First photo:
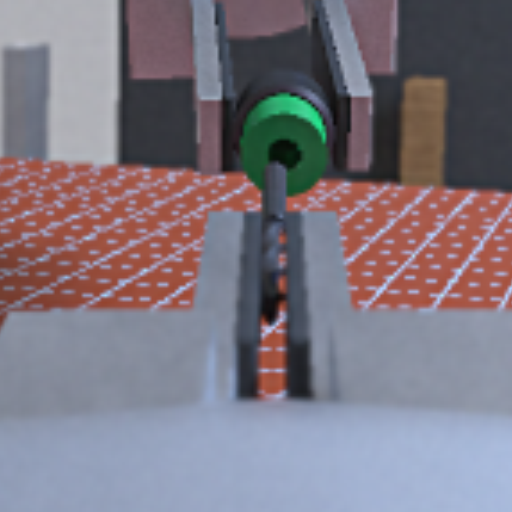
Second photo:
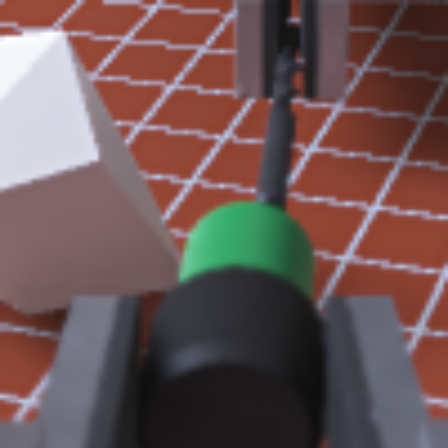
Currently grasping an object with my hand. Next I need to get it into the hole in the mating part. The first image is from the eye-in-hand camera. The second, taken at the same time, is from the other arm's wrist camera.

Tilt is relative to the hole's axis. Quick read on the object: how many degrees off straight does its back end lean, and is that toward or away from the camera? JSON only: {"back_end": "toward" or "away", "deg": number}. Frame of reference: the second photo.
{"back_end": "away", "deg": 2}

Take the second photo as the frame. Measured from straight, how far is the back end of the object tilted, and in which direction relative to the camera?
2°, away from the camera
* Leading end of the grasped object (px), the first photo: [275, 173]
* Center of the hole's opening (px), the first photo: [284, 155]
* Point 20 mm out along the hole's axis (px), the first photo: [285, 192]
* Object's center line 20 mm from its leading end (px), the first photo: [273, 220]
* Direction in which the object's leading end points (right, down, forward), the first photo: [-0.03, -0.25, 0.97]
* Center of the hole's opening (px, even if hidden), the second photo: [249, 260]
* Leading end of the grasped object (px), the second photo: [269, 209]
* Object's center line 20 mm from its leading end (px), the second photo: [281, 128]
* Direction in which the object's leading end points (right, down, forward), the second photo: [-0.06, 0.42, -0.90]
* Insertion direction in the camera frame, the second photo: [-0.05, 0.45, -0.89]
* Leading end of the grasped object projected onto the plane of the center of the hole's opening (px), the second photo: [263, 261]
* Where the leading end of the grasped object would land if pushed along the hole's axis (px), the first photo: [275, 156]

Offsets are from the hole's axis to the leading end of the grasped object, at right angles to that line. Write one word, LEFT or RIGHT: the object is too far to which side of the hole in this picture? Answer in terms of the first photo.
LEFT

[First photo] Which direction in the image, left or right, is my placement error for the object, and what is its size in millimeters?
Left, 1 mm
